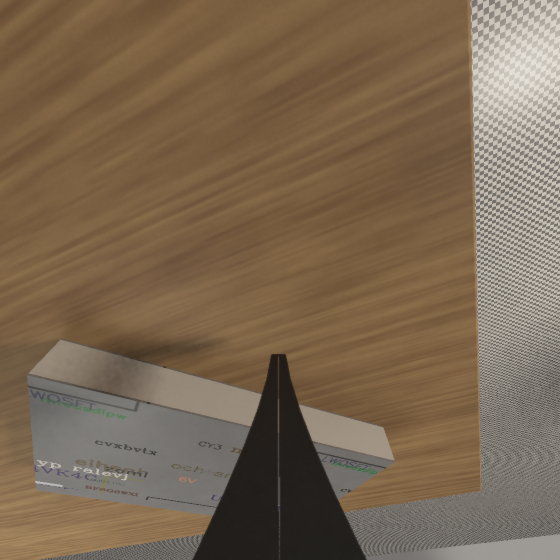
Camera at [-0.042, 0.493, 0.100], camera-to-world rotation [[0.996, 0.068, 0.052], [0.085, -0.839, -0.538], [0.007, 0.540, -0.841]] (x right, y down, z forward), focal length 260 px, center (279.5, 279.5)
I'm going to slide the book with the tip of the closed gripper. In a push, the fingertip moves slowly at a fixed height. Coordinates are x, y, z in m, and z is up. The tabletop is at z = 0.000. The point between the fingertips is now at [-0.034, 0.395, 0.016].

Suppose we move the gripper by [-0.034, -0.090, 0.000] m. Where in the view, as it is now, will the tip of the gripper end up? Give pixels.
[214, 449]

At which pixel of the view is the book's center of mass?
[209, 458]

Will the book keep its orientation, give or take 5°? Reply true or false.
true

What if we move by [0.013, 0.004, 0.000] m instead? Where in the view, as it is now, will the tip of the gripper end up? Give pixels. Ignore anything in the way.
[307, 353]
